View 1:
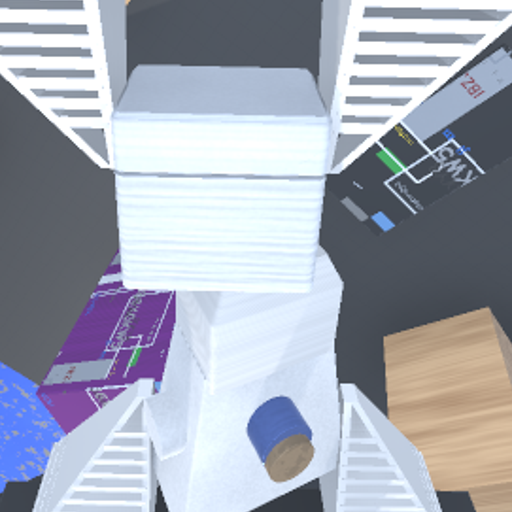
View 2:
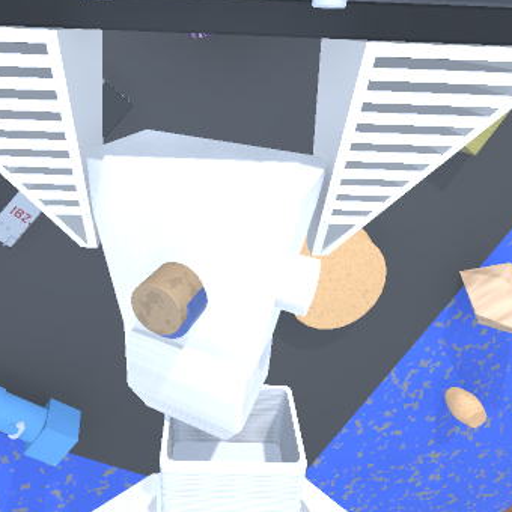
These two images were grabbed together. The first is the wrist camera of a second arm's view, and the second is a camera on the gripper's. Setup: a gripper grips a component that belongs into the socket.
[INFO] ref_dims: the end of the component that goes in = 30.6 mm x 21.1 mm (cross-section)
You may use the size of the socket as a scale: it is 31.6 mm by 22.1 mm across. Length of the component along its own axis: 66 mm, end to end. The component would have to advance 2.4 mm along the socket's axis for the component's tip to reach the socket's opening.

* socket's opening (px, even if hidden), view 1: (218, 248)
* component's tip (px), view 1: (259, 245)
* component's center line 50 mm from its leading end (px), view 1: (247, 411)
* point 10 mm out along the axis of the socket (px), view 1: (217, 288)
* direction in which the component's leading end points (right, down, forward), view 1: [0.04, -0.91, -0.41]
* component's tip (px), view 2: (198, 398)
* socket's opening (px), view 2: (231, 420)
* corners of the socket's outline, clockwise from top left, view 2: (173, 385), (286, 388), (301, 463), (165, 460)
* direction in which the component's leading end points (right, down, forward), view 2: [-0.04, 0.91, 0.41]
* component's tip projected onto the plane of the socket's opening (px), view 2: (198, 405)
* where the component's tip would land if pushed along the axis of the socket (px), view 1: (260, 235)

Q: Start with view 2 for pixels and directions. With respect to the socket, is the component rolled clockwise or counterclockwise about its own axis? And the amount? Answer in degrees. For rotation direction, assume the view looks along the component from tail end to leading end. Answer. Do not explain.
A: clockwise, 25°

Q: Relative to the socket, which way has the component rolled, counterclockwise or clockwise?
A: clockwise

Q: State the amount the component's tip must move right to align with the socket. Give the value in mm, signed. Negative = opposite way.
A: +8.7

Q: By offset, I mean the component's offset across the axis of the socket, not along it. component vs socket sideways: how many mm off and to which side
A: 8.7 mm, left

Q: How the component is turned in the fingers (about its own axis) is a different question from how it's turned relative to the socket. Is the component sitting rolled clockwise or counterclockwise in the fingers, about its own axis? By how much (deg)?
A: clockwise, 25°

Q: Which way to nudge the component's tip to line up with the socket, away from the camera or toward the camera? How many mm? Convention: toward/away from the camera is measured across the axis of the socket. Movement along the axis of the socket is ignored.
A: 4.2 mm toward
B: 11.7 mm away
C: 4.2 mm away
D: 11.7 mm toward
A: A

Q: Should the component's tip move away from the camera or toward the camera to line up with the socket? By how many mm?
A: toward, 4.2 mm

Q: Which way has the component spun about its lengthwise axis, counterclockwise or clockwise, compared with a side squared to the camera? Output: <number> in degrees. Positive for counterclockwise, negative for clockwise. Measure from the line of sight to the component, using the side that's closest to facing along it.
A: -25
